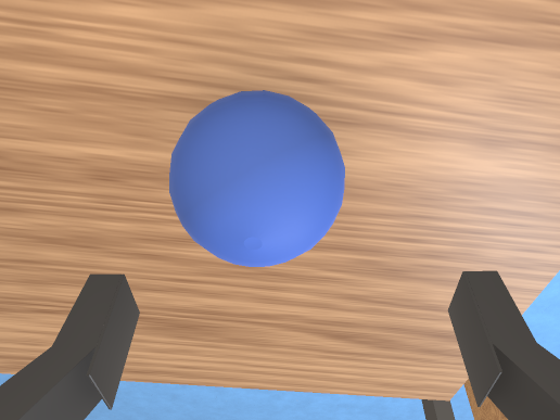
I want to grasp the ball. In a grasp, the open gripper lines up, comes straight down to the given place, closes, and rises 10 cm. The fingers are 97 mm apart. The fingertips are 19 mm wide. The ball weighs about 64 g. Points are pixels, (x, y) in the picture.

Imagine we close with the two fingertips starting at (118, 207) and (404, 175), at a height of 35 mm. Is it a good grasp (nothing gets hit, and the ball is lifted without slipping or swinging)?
Yes.
